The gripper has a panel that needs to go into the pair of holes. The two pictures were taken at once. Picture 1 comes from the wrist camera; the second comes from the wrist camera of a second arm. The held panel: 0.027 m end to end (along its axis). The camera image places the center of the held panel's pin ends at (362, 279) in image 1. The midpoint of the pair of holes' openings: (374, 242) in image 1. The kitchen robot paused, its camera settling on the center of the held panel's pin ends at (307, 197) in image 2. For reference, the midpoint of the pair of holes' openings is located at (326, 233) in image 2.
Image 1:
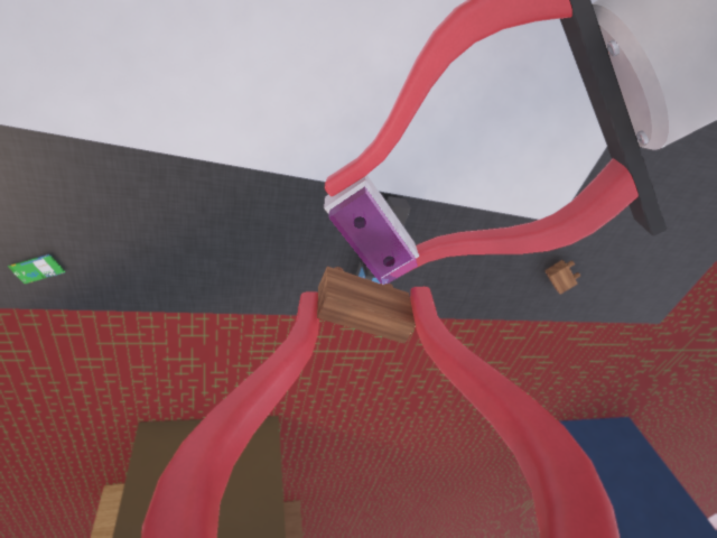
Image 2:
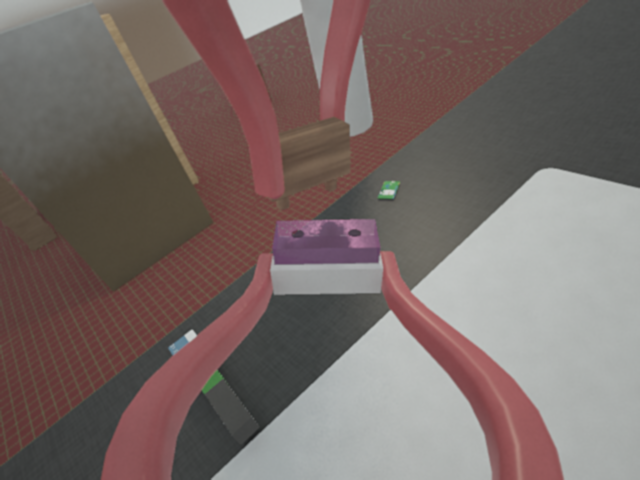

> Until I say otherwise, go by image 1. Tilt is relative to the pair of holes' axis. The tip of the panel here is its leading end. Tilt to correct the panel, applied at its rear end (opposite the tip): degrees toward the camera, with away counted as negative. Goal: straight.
2°
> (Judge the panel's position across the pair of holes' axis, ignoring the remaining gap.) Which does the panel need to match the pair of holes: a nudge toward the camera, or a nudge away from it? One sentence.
It needs a nudge toward the camera.
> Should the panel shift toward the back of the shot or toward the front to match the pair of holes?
Toward the front
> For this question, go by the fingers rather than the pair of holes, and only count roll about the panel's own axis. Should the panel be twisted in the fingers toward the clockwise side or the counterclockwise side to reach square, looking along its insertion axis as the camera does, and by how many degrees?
the counterclockwise side, 26 degrees
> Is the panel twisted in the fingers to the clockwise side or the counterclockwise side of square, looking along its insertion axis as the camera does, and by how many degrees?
the clockwise side, 26 degrees
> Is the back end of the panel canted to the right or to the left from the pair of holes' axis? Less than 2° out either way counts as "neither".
neither
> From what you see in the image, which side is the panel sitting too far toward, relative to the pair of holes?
The left
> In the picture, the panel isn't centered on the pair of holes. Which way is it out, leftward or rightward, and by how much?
Leftward, 6.8 mm
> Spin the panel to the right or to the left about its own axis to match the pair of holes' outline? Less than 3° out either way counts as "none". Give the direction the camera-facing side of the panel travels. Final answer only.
Right
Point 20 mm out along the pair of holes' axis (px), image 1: (378, 266)
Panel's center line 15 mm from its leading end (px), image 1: (365, 301)
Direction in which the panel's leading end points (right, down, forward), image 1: [-0.06, -0.53, 0.85]
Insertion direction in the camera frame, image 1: [-0.04, -0.50, 0.87]
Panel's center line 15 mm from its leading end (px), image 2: (304, 163)
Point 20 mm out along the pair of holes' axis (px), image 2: (325, 188)
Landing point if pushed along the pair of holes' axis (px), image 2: (308, 217)
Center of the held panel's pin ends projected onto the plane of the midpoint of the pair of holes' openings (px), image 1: (361, 268)
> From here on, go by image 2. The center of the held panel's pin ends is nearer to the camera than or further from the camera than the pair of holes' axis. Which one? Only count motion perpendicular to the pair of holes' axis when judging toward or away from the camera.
Further
